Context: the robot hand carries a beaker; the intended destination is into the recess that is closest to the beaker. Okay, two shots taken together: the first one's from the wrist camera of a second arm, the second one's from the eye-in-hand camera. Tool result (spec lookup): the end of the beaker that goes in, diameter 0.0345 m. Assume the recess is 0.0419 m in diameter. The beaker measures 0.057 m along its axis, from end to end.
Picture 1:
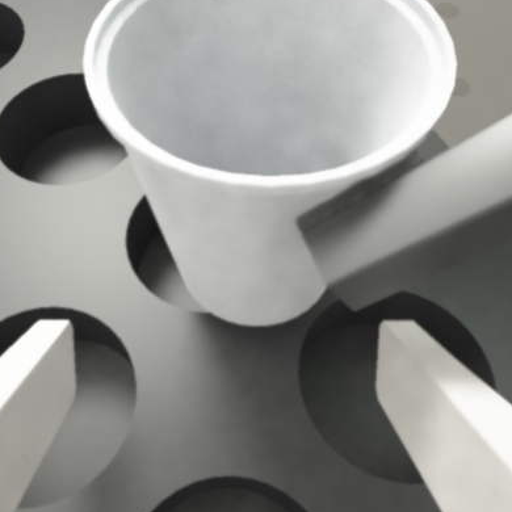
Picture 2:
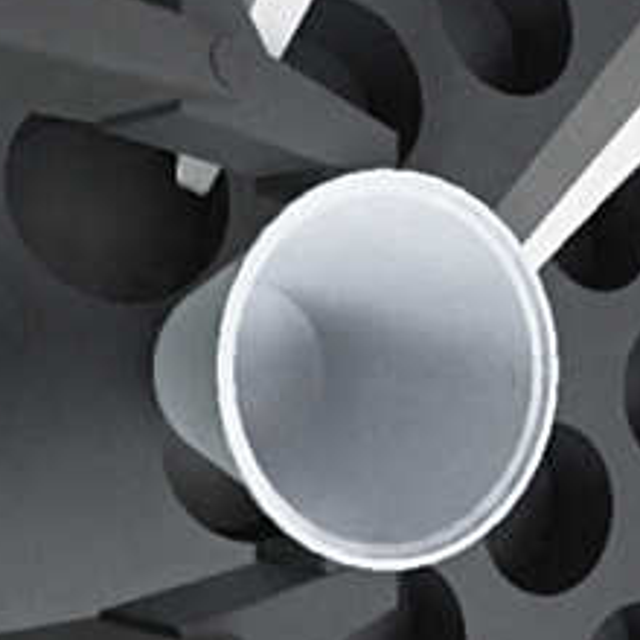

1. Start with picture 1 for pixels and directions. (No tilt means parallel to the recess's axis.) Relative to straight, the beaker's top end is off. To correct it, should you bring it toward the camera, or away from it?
toward

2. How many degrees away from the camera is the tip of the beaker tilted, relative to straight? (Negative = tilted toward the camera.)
-3°

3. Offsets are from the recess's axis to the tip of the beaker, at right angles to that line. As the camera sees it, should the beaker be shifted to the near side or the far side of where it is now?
the far side

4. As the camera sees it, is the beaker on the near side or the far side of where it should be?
the near side

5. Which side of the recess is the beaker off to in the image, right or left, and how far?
Right, 10.9 mm
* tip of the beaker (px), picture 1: (255, 255)
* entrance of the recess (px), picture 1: (209, 233)
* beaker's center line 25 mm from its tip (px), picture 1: (259, 185)
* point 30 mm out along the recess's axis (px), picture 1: (206, 157)
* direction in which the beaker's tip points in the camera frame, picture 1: [0.03, 0.55, 0.84]
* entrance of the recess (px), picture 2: (263, 437)
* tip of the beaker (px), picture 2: (244, 369)
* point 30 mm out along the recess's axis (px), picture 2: (332, 440)
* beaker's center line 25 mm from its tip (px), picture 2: (301, 369)
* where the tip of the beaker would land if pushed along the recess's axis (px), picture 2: (230, 371)
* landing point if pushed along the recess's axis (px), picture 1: (253, 271)
